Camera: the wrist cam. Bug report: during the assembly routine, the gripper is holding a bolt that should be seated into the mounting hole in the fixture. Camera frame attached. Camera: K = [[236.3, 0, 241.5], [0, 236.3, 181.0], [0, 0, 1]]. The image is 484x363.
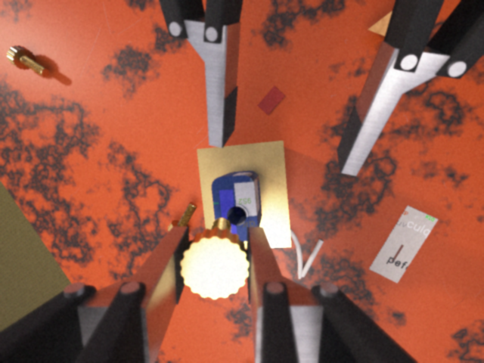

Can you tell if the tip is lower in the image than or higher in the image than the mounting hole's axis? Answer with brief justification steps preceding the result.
Tip at (221, 226), mounting hole at (236, 215)
Gap along the axis ≈ 10.4 mm
Pushed straight in, it lands at (225, 221)
Its miss has a component of 6.0 px toward the bottom of the picture
Scale that way ≈ 1.5 px/mm
Offset = 6.0 / 1.5 = 4.0 mm
Final answer: lower

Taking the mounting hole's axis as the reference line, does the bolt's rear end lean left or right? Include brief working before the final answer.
Tip at (221, 226)
30 mm back along its center line: (217, 250)
If it were straight, that would be at (207, 245)
The difference has a component of 10.1 px right
At about 2.0 px/mm, that's 10.1 / 2.0 = 5.0 mm
Its rear end leans asin(5.0 / 30) = 10° that way, so its tip points left
Final answer: right

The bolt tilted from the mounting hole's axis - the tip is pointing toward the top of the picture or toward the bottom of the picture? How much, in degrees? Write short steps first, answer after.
Tip at (221, 226)
30 mm back along its center line: (217, 250)
If it were straight, that would be at (207, 245)
The difference has a component of 5.2 px toward the bottom of the picture
At about 1.98 px/mm, that's 5.2 / 1.98 = 2.6 mm
Its rear end leans asin(2.6 / 30) = 5° that way, so its tip points toward the top of the picture
Final answer: up, 5°

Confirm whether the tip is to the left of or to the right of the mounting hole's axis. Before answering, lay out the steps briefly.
Tip at (221, 226), mounting hole at (236, 215)
Gap along the axis ≈ 10.4 mm
Pushed straight in, it lands at (225, 221)
Its miss has a component of 11.3 px left
Scale that way ≈ 1.51 px/mm
Offset = 11.3 / 1.51 = 7.5 mm
Final answer: left
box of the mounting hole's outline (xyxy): [226, 206, 246, 225]
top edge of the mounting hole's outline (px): (236, 206)
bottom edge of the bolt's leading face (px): (221, 235)
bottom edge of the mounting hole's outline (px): (236, 225)
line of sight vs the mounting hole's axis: 18°
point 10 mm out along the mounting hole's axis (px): (233, 220)
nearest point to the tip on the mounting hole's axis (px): (233, 220)
